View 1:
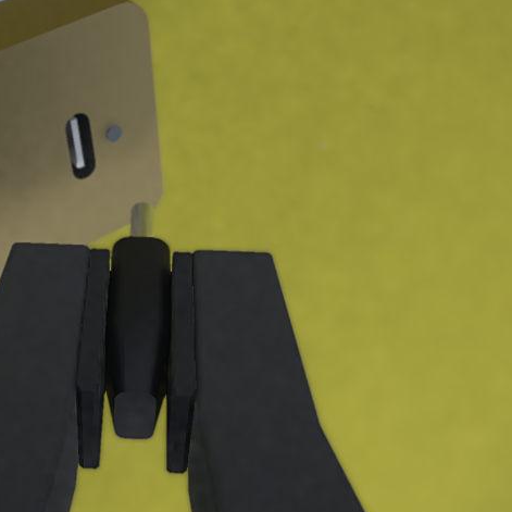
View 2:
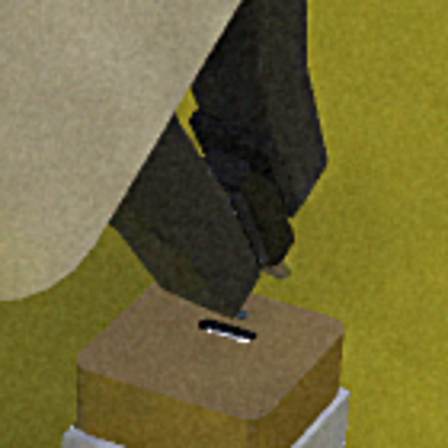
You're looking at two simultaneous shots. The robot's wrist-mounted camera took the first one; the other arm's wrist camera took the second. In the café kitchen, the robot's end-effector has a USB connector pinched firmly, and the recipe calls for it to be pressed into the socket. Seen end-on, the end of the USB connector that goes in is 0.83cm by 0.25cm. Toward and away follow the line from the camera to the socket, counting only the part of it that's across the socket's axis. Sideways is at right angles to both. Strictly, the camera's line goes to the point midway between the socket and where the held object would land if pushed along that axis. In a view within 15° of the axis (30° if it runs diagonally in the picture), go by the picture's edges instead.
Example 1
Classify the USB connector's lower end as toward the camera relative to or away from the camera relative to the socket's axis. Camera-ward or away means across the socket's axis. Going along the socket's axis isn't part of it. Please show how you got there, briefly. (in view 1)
View 1: leading end at (141, 230), socket at (81, 147)
View 2: leading end at (265, 264), socket at (227, 330)
Let g be the gap along the axis, d the offset away from view 1's camera, and s the offset downward in view 1
s ≈ 2.3 mm
In view 1 it looks 11.0 mm out along the axis: 0.66 g + 0.75 d - 0.01 s = 11.0
In view 2 it looks 4.7 mm across the axis (right is positive): 1.0 d + 0.08 s = 4.7
Solving: g = 11.6 mm, d = 4.5 mm
Answer: away
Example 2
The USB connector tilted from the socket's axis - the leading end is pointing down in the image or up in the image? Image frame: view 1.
up
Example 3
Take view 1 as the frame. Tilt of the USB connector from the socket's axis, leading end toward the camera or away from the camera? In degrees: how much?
20 degrees away
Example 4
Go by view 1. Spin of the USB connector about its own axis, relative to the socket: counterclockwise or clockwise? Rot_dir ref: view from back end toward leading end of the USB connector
clockwise
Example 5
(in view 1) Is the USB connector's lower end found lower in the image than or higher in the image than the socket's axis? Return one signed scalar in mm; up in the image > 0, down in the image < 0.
-2.3
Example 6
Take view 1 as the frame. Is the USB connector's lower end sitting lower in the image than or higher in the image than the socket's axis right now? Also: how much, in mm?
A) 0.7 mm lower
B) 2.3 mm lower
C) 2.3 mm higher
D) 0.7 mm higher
B
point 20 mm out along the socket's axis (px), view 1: (181, 235)
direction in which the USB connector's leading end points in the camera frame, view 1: [0.07, -0.67, 0.74]
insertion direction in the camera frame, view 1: [-0.51, -0.52, 0.68]
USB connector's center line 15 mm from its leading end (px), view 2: (241, 208)
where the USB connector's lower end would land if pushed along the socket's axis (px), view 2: (260, 339)
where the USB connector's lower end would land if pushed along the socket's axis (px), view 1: (88, 180)
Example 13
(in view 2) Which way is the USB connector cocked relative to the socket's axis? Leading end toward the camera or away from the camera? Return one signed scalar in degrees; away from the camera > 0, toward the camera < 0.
32
